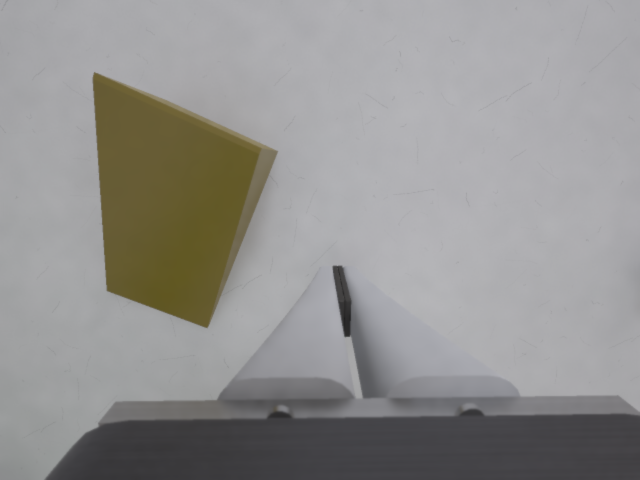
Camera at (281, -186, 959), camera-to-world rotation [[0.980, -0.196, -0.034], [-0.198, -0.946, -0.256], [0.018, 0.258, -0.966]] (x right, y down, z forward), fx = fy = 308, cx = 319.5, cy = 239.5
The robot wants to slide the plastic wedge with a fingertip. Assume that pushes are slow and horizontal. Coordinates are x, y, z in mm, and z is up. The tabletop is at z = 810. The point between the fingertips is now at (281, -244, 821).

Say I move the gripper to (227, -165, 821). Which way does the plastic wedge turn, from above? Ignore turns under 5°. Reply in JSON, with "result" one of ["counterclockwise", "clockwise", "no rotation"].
{"result": "counterclockwise"}
